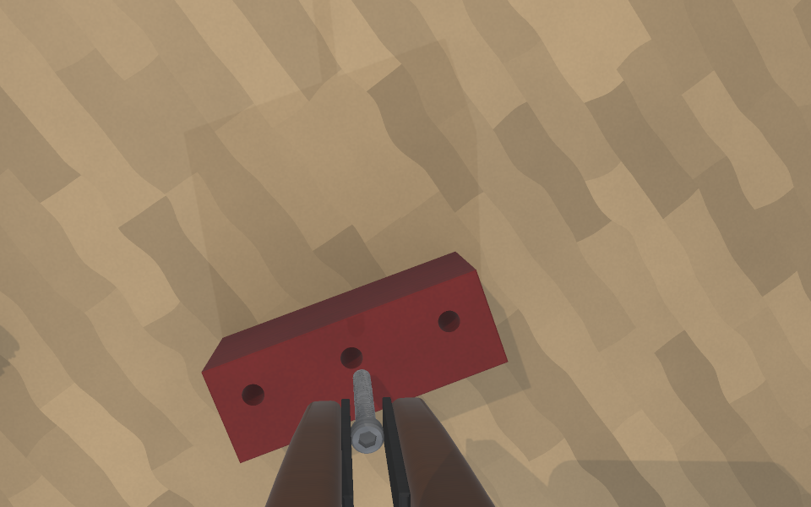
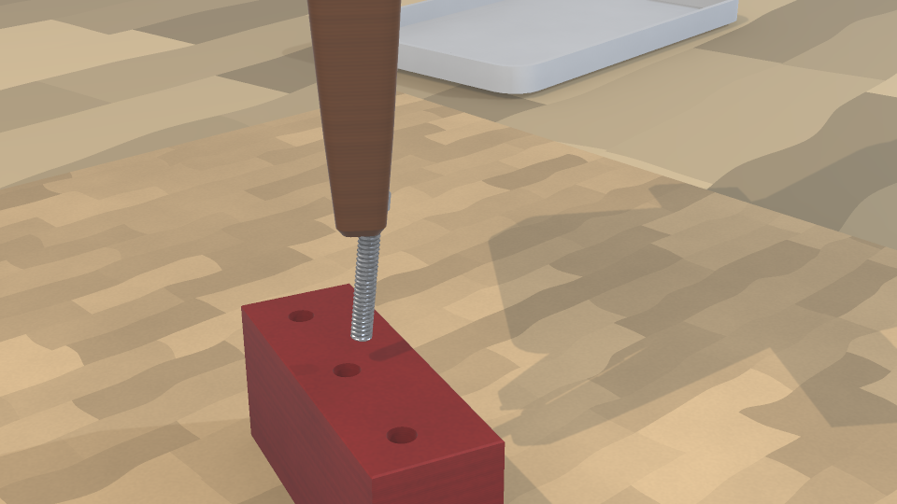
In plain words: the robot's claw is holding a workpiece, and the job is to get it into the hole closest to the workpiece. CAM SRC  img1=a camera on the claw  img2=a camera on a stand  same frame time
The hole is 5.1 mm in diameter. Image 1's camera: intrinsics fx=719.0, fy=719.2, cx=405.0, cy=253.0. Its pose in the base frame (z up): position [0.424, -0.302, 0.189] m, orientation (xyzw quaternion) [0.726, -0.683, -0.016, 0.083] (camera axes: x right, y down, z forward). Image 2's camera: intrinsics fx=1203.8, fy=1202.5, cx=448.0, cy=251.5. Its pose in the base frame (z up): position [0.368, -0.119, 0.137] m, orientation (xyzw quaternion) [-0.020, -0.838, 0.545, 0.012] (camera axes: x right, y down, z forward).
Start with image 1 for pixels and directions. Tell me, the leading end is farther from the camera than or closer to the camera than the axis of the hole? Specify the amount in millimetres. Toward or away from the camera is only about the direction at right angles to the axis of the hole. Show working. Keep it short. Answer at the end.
Image 1: leading end at (361, 377), hole at (351, 358)
Image 2: leading end at (361, 336), hole at (346, 370)
Let g be the gap along the axis, d the offset away from image 1's camera, and s the offset to the right in image 1
s ≈ 1.9 mm
In image 1 it looks 4.3 mm out along the axis: 0.28 g + 0.96 d - 0.02 s = 4.3
In image 2 it looks 5.8 mm out along the axis: 0.87 g + 0.04 d + 0.49 s = 5.8
Solving: g = 5.5 mm, d = 2.9 mm
Answer: 2.9 mm farther
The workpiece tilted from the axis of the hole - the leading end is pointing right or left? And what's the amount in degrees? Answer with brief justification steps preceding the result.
Leading end at (361, 377)
20 mm back along its center line: (365, 419)
If it were straight, that would be at (364, 409)
The difference has a component of 0.1 px right
At about 5.17 px/mm, that's 0.1 / 5.17 = 0.0 mm
Its back end leans asin(0.0 / 20) = 0° that way
Answer: 0°
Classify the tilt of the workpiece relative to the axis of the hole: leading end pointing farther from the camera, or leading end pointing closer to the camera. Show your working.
Leading end at (361, 377)
20 mm back along its center line: (365, 419)
If it were straight, that would be at (364, 409)
The difference has a component of 10.1 px farther from the camera
At about 4.93 px/mm, that's 10.1 / 4.93 = 2.0 mm
Its back end leans asin(2.0 / 20) = 6° that way, so its leading end points closer to the camera
Answer: Closer
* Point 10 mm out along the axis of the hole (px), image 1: (352, 371)
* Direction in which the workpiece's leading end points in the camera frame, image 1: [-0.10, -0.24, 0.96]
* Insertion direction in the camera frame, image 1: [-0.09, -0.14, 0.99]
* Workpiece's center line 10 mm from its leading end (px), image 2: (365, 286)
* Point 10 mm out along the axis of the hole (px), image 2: (344, 320)
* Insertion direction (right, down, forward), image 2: [0.00, 0.91, 0.41]
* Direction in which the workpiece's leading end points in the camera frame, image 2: [-0.10, 0.92, 0.39]
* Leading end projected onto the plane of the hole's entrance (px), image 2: (362, 363)
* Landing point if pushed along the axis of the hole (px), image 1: (360, 369)
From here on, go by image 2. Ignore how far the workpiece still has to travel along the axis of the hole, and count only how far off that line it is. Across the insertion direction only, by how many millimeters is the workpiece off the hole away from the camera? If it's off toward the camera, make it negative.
+2.2 mm
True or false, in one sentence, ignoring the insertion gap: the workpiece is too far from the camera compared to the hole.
True, it is too far from the camera.
